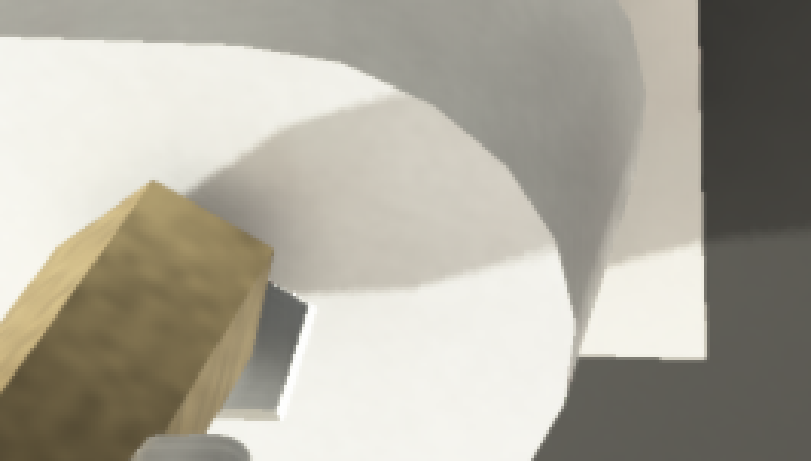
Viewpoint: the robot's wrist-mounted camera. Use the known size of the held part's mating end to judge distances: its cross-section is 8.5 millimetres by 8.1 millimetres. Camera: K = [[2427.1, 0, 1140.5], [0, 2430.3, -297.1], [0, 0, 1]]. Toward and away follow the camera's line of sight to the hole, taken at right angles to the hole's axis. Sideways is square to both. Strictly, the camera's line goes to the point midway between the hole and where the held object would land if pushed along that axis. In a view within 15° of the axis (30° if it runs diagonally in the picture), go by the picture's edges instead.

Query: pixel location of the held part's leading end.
(173, 274)

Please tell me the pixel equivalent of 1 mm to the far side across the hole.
20.1

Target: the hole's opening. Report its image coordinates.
(196, 336)

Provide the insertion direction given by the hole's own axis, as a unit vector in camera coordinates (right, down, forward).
[-0.01, -0.40, 0.92]

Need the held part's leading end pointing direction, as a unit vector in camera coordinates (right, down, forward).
[0.02, -0.37, 0.93]

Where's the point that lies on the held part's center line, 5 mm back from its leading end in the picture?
(120, 355)

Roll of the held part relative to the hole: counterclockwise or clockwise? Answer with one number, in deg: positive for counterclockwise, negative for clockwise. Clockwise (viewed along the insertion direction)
3

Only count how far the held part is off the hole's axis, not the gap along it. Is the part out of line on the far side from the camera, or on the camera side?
On the camera side, 3.4 mm.

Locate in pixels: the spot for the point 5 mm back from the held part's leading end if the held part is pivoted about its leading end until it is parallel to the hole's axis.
(125, 357)

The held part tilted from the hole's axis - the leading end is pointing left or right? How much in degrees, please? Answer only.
2 degrees right

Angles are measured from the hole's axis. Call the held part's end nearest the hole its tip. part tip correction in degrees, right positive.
-2

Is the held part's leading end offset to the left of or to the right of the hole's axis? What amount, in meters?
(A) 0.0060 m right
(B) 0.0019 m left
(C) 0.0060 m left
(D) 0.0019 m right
B

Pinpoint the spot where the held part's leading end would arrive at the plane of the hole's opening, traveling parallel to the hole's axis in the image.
(184, 254)
